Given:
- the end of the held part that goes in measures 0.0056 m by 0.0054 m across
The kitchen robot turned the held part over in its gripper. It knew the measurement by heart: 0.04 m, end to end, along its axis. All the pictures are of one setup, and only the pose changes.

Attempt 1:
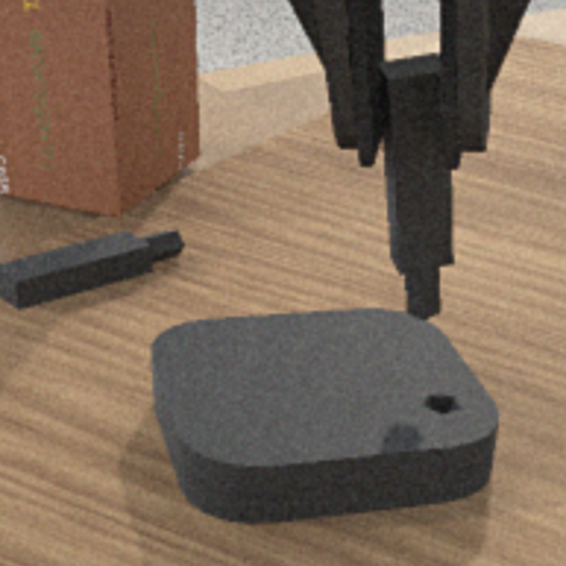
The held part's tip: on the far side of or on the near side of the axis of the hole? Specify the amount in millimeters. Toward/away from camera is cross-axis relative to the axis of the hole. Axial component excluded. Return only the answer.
far side, 10.7 mm
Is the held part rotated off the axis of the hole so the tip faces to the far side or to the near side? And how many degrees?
far side, 9°
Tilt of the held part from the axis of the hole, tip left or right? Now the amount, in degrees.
right, 6°
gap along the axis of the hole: 10.7 mm

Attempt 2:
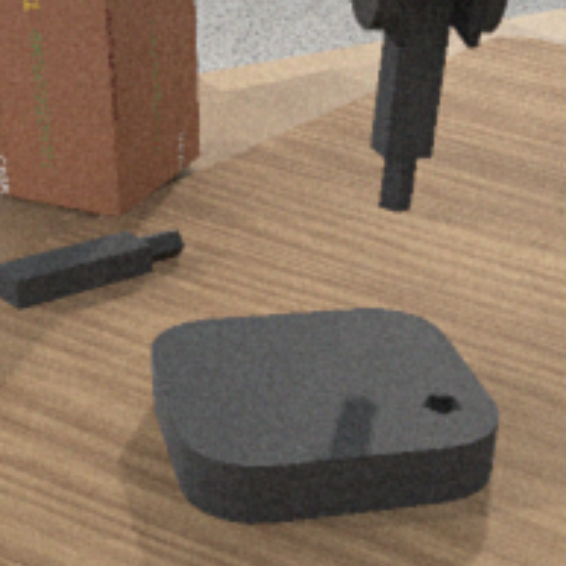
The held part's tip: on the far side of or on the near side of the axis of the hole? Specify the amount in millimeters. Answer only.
far side, 33.1 mm
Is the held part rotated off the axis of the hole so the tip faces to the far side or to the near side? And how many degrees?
near side, 1°
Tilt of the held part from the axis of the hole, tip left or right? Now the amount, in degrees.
left, 4°
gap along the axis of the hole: 19.0 mm

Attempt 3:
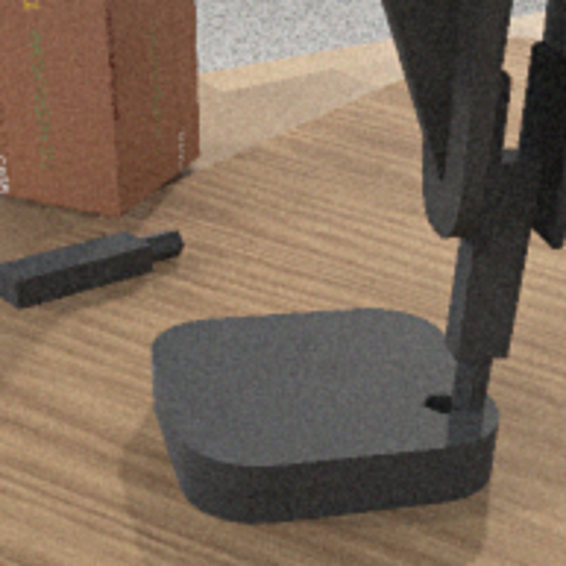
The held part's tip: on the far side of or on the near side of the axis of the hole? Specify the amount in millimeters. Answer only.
far side, 0.6 mm
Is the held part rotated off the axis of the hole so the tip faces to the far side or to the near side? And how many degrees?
near side, 1°
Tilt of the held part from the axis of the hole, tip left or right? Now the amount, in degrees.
left, 2°
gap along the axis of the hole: 0.3 mm

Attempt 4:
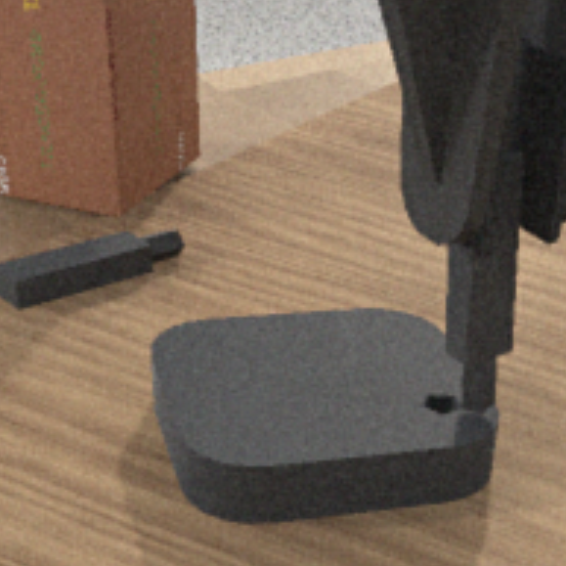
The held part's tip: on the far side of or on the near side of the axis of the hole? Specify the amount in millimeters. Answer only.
near side, 1.7 mm
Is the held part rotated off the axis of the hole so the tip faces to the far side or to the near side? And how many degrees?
far side, 2°
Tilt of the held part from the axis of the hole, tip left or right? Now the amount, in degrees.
right, 4°
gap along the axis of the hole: 1.5 mm

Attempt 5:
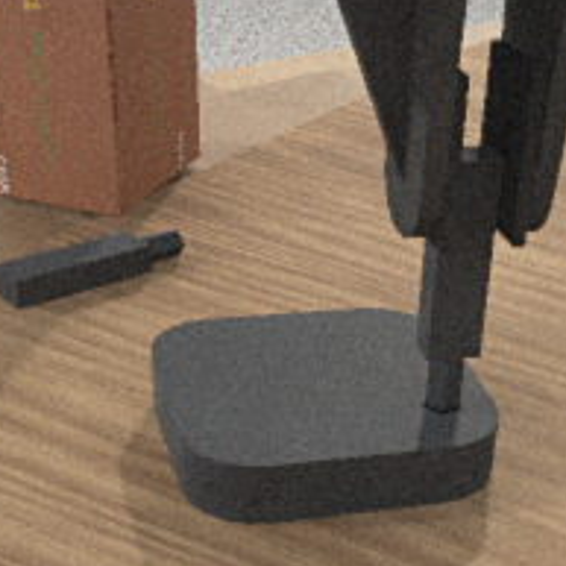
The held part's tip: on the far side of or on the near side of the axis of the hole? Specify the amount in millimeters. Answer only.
0.0 mm
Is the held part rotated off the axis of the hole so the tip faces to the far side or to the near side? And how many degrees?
0°
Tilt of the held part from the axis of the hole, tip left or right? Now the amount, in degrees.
0°
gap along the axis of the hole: 0.2 mm

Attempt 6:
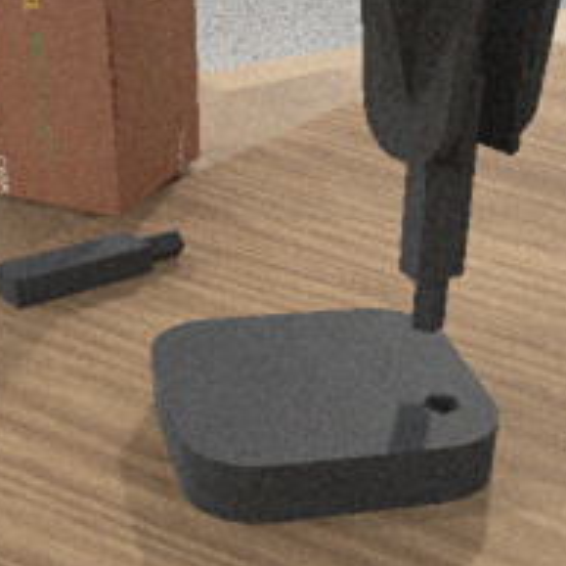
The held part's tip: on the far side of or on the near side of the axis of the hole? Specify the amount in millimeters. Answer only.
far side, 11.3 mm
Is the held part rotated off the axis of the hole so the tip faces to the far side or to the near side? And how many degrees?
0°
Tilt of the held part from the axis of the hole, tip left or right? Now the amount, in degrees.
0°
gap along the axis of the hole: 7.8 mm

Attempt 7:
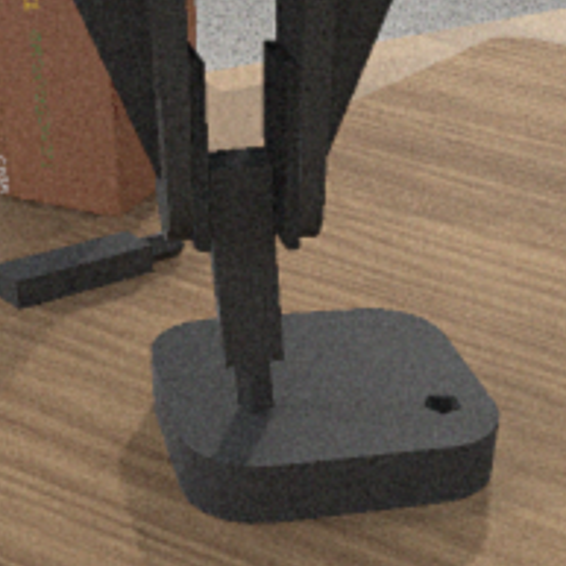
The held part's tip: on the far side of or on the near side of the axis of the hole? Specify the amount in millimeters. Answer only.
near side, 4.7 mm
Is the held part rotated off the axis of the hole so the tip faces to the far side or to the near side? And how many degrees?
far side, 7°
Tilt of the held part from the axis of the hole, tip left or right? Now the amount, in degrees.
right, 4°
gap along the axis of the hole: 0.5 mm

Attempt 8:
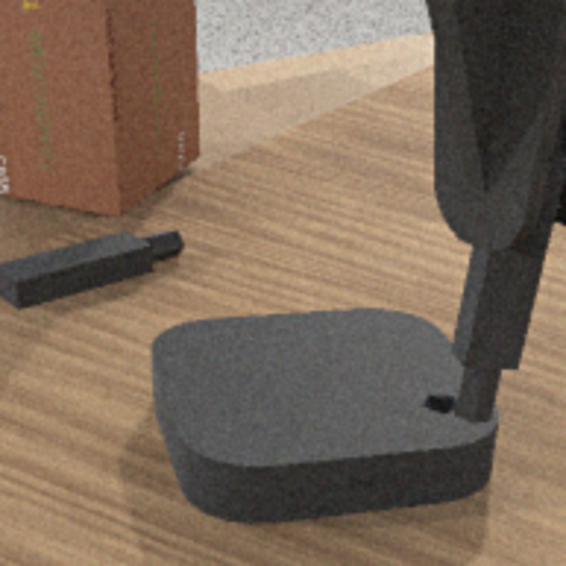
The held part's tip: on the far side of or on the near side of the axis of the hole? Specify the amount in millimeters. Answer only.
near side, 11.7 mm
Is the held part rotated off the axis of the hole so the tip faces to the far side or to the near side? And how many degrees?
near side, 4°
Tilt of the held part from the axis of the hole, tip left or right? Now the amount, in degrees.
left, 5°
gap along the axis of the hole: 4.9 mm
